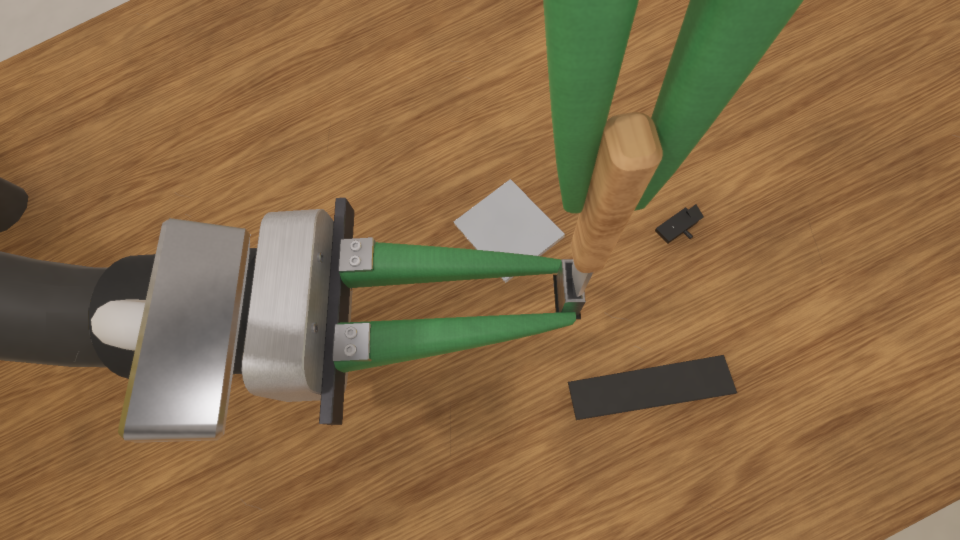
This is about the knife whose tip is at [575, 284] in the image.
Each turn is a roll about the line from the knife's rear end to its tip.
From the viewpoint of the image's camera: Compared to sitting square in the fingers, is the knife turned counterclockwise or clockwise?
counterclockwise
